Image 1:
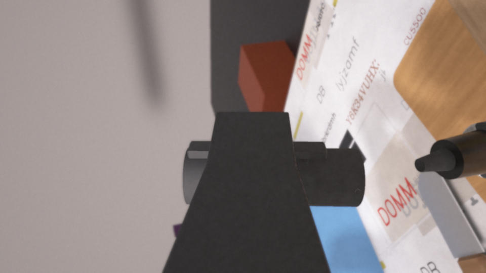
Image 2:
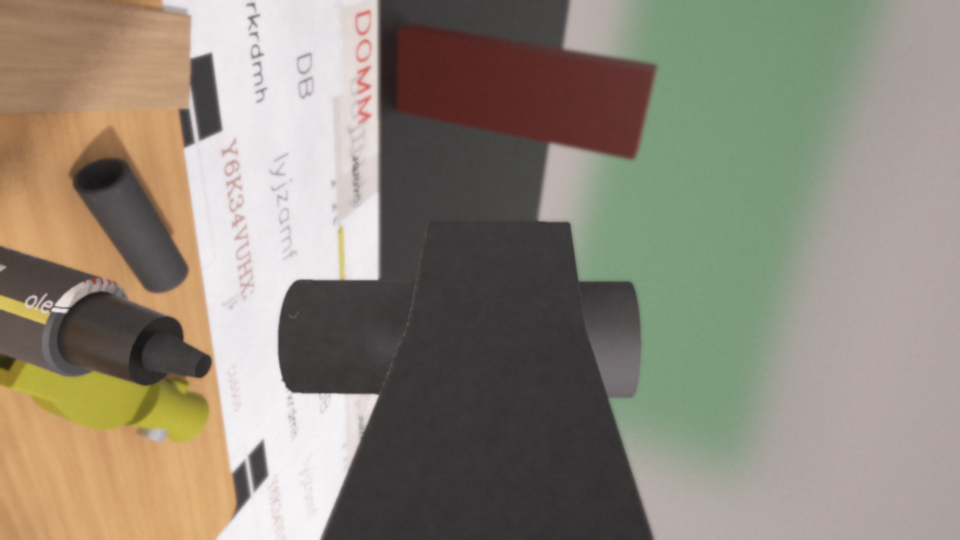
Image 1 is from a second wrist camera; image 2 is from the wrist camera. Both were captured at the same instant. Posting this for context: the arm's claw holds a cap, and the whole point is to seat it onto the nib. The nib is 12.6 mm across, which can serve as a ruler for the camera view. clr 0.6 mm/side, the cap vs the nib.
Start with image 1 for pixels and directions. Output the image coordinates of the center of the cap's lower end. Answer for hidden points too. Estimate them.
(356, 177)
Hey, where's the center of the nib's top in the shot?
(419, 165)
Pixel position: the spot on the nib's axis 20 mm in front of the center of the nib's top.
(354, 179)
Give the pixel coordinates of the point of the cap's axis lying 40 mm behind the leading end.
(217, 175)
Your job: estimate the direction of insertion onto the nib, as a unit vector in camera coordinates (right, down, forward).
[0.96, -0.17, 0.23]
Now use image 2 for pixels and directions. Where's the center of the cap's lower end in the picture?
(296, 335)
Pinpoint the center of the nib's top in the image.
(203, 366)
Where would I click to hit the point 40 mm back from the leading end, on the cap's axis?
(569, 338)
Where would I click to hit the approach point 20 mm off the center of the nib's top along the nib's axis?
(317, 405)
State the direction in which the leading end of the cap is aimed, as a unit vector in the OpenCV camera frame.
[-1.00, -0.01, 0.04]
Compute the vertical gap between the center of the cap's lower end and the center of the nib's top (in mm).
14.2 mm
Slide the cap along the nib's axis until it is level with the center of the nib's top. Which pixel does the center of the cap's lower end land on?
(216, 310)
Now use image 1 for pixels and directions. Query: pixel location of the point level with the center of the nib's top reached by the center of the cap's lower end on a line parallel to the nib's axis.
(398, 167)
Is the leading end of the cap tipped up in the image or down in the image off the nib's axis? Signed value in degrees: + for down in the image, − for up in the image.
13.1
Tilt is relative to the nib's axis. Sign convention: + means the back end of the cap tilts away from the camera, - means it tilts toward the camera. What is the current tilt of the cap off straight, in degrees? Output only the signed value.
+13.3
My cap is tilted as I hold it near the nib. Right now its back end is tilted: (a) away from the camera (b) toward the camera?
a
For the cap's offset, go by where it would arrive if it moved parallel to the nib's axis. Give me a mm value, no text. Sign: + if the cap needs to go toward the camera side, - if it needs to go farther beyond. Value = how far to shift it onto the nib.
8.8
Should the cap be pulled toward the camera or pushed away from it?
pulled
